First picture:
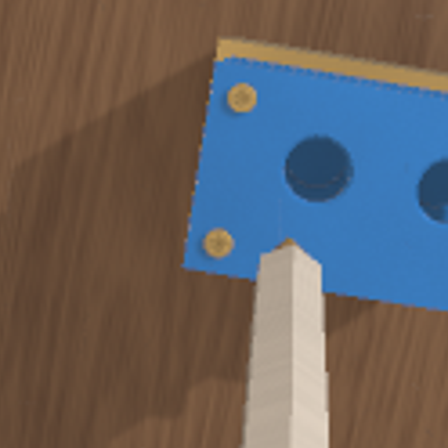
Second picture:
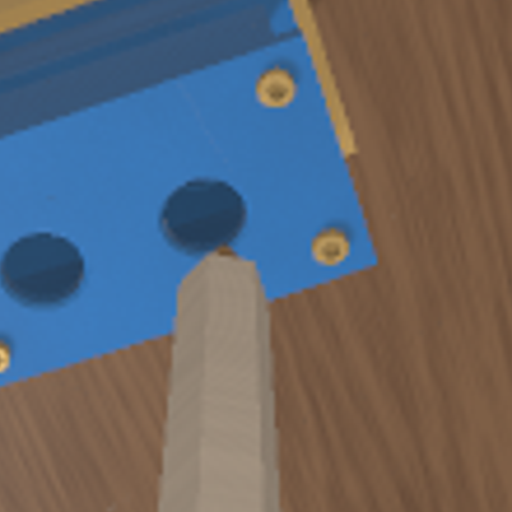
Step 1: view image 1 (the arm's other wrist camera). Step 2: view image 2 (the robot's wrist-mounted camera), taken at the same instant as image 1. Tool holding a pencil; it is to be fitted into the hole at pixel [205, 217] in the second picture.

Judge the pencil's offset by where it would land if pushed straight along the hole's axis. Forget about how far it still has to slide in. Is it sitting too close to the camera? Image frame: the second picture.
Yes
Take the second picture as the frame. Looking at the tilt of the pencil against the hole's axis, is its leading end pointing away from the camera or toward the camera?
Away
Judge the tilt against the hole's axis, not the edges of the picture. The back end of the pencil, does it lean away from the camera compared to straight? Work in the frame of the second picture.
No
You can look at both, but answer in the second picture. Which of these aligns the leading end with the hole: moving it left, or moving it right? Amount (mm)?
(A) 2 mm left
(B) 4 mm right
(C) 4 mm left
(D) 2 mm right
A
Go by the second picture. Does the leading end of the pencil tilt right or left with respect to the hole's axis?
Right
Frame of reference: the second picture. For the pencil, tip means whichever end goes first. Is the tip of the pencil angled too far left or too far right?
Too far right
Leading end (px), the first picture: (288, 240)
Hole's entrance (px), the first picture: (316, 171)
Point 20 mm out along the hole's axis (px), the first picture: (317, 187)
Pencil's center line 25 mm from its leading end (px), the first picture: (287, 311)
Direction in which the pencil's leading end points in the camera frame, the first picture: [0.02, -0.26, 0.97]
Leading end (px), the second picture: (224, 248)
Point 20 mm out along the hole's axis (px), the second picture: (219, 297)
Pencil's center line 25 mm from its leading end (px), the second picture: (222, 336)
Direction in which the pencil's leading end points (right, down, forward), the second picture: [0.02, -0.26, 0.97]
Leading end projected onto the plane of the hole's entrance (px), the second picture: (207, 158)
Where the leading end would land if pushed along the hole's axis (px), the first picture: (291, 215)
